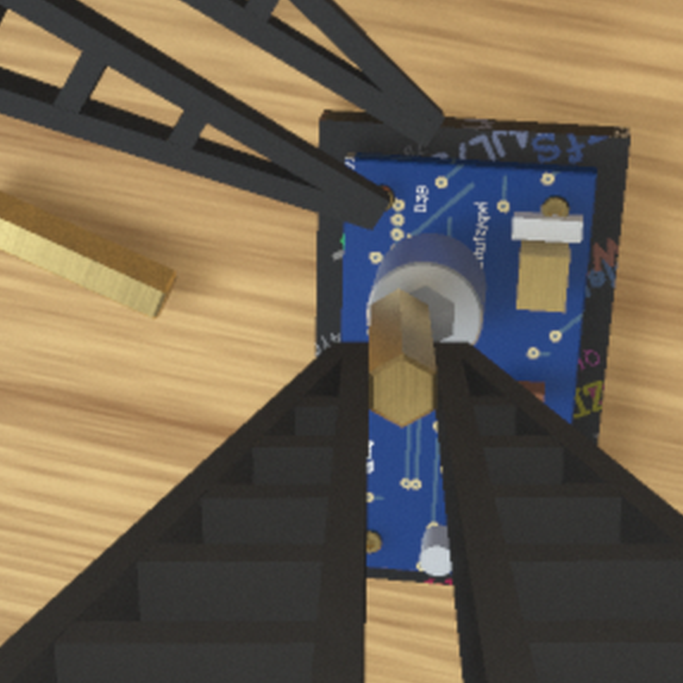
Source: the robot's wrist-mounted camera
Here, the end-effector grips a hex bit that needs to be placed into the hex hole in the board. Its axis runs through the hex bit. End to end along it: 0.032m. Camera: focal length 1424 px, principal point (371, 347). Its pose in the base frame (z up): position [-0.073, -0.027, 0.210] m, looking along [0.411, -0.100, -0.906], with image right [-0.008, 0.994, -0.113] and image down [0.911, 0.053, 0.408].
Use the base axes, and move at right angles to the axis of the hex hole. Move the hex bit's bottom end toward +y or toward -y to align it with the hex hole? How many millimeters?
3.5 mm +y
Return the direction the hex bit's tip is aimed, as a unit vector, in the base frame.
[0.13, -0.11, -0.99]
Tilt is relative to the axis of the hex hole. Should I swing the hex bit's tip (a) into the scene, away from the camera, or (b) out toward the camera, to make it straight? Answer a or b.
b
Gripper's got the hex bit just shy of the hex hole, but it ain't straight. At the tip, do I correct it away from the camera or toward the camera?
Toward
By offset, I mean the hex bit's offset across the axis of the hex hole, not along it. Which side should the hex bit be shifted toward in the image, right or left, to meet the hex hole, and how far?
Right, 3.5 mm
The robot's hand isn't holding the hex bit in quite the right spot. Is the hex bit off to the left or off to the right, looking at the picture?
It's off to the left.
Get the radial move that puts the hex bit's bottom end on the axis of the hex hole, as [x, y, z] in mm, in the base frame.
[0.1, 3.5, 0.0]
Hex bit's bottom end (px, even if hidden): (398, 319)
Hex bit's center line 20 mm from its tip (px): (401, 362)
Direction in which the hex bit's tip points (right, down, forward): [0.00, -0.29, 0.96]
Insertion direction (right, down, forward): [0.11, -0.41, 0.91]
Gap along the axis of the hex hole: 1.7 mm
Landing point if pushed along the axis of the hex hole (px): (400, 315)
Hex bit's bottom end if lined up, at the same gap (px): (423, 322)
